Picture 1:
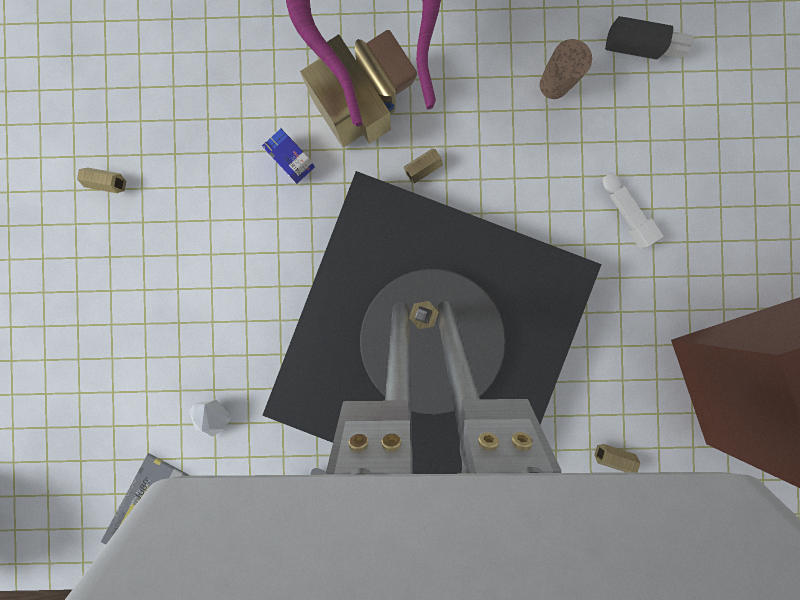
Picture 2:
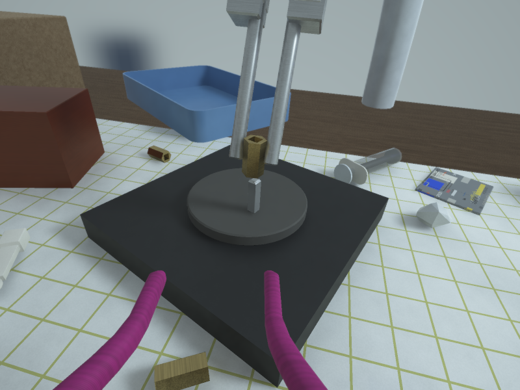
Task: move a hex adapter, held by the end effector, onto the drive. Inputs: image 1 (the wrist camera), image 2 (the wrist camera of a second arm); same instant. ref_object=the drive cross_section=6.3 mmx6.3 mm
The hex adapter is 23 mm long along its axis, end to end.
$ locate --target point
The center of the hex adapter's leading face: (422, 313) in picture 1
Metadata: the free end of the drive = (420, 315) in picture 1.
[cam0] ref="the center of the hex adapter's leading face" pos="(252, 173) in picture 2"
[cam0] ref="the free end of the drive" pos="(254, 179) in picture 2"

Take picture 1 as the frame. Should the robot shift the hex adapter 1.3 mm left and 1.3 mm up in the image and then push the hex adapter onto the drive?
Not yet. That move goes the wrong way. Swing the hex adapter's tail end 2° right, pivoting on its leading end. Move the hex adapter 1.3 mm left and 1.3 mm down in the image. Then guide it straight on.
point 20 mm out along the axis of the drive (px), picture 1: (422, 317)
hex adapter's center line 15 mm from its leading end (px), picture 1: (423, 314)
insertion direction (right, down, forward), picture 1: [0.01, 0.00, 1.00]
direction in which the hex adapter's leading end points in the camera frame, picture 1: [0.05, 0.01, 1.00]
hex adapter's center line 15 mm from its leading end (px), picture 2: (254, 152)
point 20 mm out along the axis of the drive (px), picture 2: (256, 151)
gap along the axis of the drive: 5.0 mm
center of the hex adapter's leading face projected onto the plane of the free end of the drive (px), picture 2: (252, 180)
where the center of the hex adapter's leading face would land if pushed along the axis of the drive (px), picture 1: (422, 313)

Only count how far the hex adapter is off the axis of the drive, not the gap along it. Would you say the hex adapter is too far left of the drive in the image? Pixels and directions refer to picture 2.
Yes
